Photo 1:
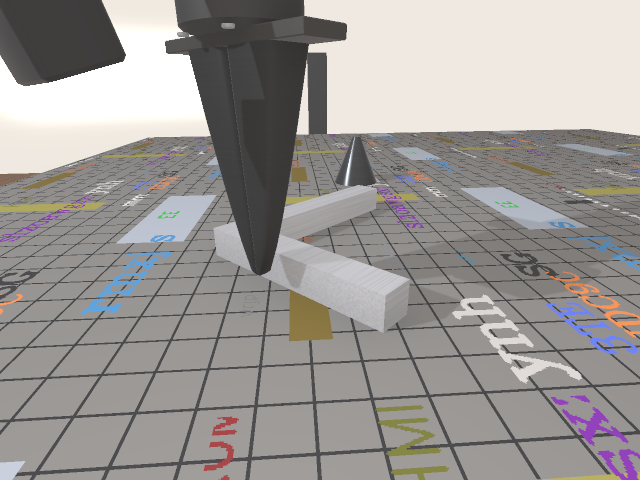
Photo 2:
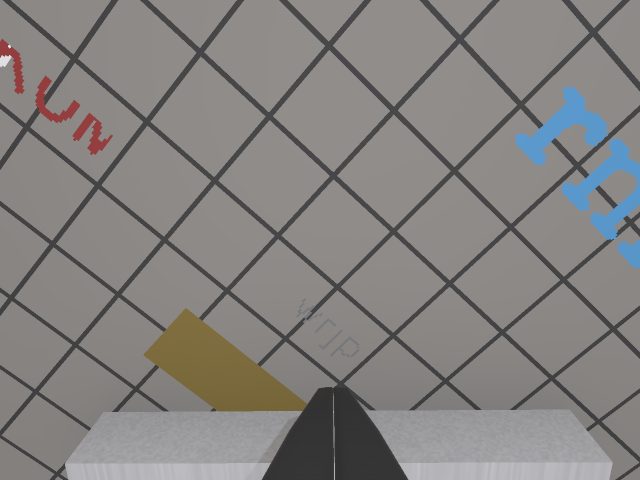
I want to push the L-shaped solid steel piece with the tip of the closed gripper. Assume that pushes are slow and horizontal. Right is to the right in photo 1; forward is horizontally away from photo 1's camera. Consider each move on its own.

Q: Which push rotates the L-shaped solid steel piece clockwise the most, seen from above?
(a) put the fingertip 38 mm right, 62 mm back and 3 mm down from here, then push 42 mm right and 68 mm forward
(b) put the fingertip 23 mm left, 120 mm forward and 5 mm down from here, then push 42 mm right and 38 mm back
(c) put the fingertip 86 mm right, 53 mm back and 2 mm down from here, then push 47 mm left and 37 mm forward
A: (c)
